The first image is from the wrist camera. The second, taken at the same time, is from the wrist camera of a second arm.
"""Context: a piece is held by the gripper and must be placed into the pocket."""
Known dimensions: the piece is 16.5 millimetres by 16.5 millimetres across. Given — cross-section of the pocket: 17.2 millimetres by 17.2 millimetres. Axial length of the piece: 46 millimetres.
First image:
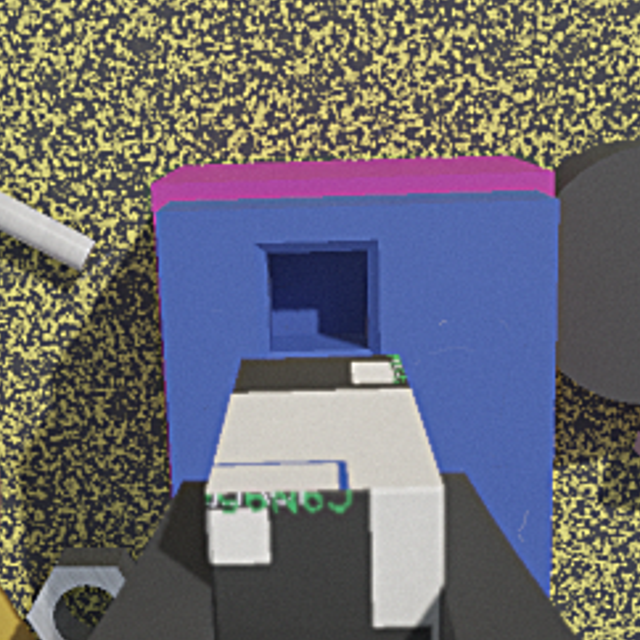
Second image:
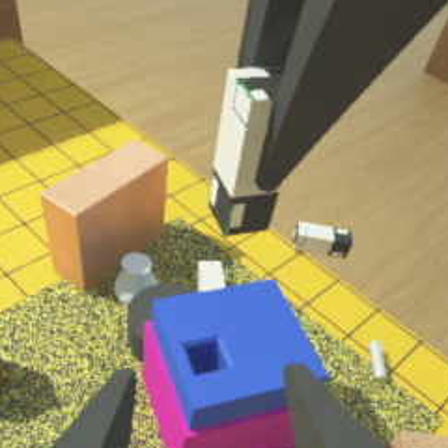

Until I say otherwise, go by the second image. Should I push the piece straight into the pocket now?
Yes. It's lined up and straight, so slide it straight in.
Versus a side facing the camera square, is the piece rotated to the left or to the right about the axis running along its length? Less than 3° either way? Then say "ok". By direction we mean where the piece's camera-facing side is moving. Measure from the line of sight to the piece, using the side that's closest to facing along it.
right
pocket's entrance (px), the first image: [318, 303]
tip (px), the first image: [322, 431]
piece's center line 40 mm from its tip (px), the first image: [326, 568]
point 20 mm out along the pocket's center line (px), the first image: [318, 324]
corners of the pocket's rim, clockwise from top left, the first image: [265, 254], [367, 251], [369, 351], [269, 354]
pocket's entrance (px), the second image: [207, 355]
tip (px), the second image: [237, 218]
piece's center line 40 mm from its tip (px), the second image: [262, 105]
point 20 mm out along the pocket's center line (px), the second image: [213, 330]
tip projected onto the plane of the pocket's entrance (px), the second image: [207, 355]
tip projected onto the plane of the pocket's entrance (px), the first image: [318, 303]
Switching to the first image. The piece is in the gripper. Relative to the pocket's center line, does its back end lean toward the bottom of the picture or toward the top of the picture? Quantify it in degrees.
0°
